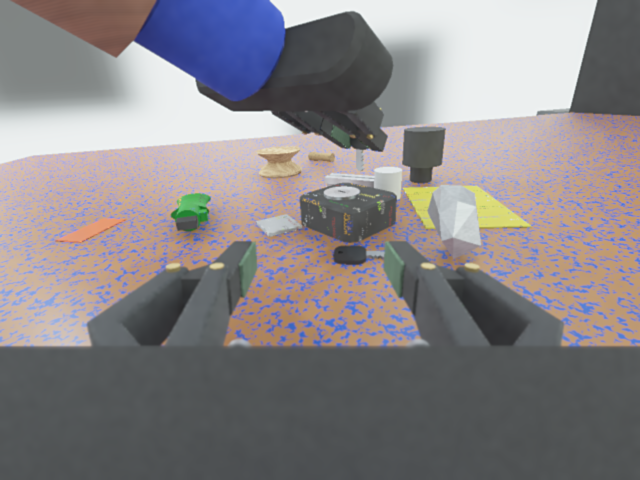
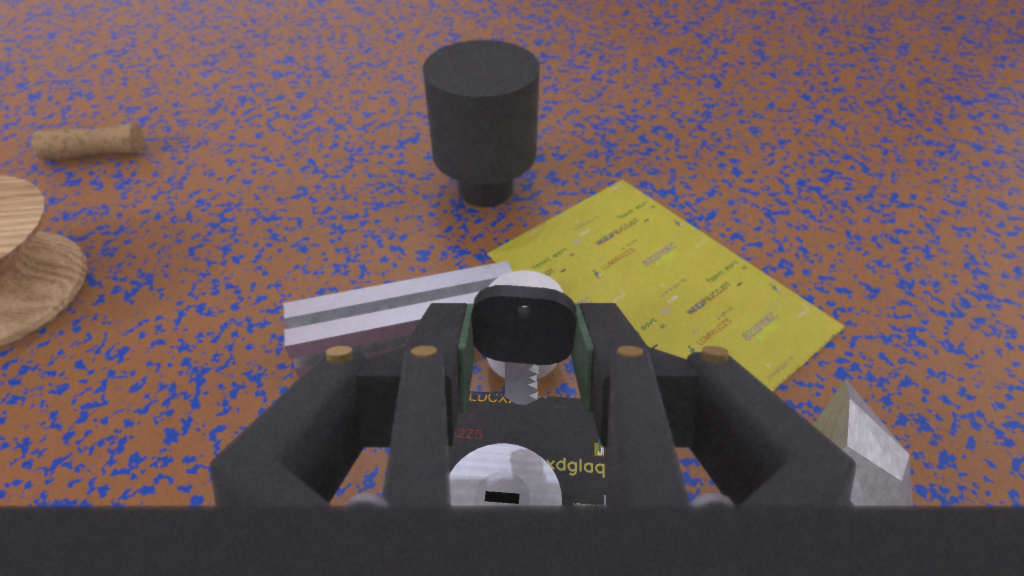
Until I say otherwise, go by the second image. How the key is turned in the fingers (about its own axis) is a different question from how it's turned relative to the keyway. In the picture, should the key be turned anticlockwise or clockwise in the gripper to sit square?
anticlockwise
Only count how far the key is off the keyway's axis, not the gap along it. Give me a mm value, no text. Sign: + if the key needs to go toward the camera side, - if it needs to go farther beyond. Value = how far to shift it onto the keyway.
20.1
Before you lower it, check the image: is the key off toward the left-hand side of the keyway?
No
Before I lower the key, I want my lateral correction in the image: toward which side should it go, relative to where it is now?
The left.
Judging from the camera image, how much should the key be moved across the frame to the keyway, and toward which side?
5.0 mm toward the left
